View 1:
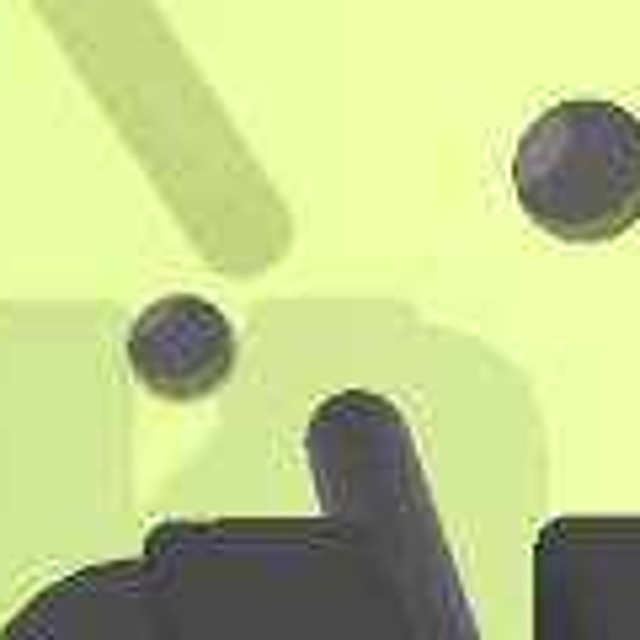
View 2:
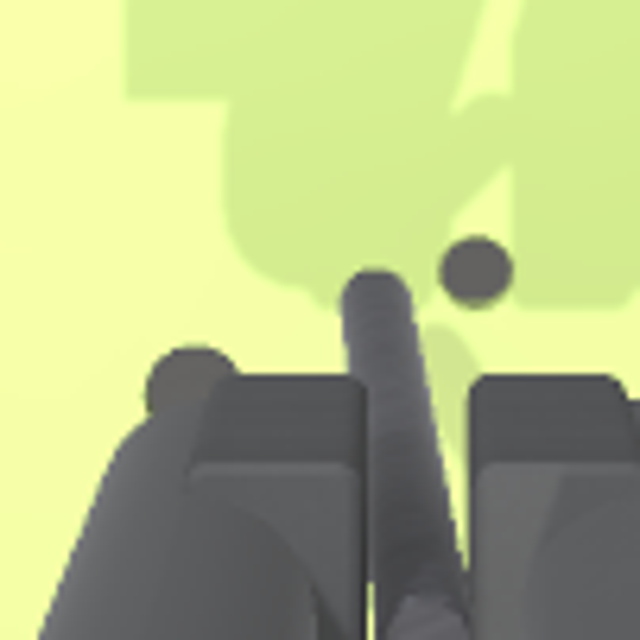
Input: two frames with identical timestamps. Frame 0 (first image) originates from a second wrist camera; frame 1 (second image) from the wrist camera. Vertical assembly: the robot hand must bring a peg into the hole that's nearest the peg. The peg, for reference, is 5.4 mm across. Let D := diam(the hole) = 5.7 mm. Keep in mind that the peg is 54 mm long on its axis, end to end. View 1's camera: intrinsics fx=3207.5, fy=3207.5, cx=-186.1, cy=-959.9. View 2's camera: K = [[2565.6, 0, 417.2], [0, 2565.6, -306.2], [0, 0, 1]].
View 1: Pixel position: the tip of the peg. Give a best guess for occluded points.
(357, 441)
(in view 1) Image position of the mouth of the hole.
(181, 349)
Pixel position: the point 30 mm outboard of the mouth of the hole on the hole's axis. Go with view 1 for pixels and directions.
(259, 629)
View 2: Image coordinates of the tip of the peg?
(375, 301)
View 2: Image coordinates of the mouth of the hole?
(476, 274)
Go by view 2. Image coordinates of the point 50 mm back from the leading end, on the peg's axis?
(421, 607)
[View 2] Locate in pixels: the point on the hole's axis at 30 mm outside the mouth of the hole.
(487, 376)
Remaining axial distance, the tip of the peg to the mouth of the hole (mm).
11 mm
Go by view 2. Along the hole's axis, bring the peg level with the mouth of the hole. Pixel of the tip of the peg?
(377, 269)
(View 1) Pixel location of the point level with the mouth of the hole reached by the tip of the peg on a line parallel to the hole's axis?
(324, 354)
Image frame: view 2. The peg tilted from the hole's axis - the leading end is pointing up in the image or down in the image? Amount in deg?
up, 6 degrees
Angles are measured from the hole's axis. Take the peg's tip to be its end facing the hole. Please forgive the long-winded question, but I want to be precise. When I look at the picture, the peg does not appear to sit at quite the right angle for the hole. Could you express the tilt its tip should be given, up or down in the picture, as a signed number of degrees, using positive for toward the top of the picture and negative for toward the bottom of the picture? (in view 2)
-6°
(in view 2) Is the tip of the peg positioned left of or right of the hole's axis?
left
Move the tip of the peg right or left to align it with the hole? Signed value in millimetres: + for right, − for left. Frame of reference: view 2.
+8
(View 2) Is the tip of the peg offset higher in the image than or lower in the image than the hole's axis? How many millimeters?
0 mm
